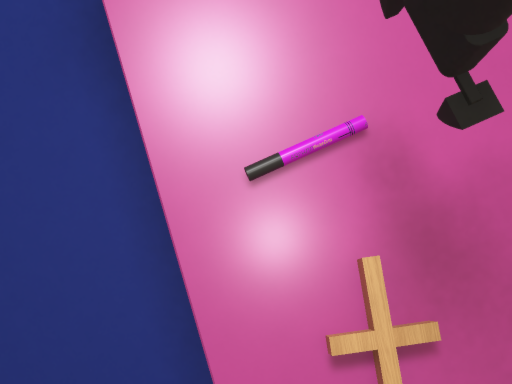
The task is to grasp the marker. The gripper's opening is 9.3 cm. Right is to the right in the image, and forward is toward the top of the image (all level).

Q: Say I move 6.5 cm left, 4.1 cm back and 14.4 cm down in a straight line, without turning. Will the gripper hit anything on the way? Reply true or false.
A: false
